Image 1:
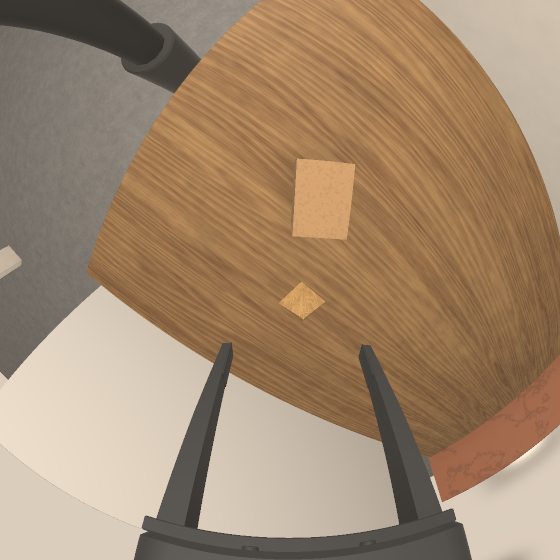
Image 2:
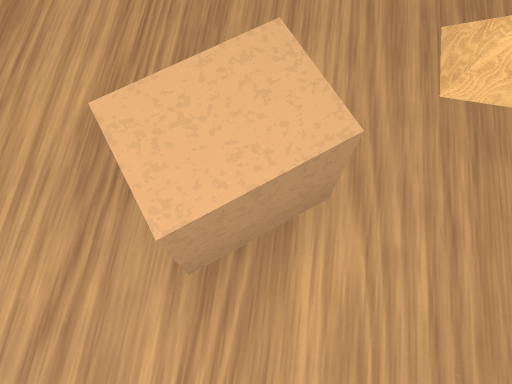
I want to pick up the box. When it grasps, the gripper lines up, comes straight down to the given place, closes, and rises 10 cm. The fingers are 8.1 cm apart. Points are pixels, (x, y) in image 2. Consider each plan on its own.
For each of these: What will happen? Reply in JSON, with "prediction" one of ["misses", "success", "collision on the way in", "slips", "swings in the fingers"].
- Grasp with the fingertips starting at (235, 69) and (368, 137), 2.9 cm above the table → {"prediction": "slips"}
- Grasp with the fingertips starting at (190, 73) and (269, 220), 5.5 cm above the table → {"prediction": "success"}
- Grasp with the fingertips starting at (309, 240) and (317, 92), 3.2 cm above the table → {"prediction": "slips"}
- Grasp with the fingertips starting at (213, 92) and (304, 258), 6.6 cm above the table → {"prediction": "collision on the way in"}
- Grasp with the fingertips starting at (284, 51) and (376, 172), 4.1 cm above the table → {"prediction": "misses"}
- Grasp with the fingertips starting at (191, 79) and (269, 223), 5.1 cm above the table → {"prediction": "success"}
